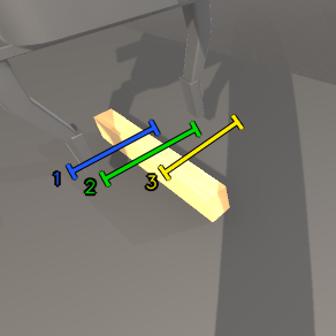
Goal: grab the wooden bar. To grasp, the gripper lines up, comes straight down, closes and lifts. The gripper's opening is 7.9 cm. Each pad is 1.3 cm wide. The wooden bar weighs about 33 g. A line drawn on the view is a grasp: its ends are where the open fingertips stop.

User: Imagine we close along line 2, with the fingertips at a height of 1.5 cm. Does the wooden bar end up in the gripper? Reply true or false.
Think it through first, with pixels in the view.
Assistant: Open fingertips: (104, 179) and (195, 129)
Way in: clear.
The fingers overlap it by 0.8 cm from their tips.
Width at the pads: 1.6 cm
Once gripped, the pads press on it head-on.
Weight: about 33 g
Center of mass: (155, 158), 0.3 cm horizontally from the middle of where it's gripped
The pads can hold that.
Answer: true
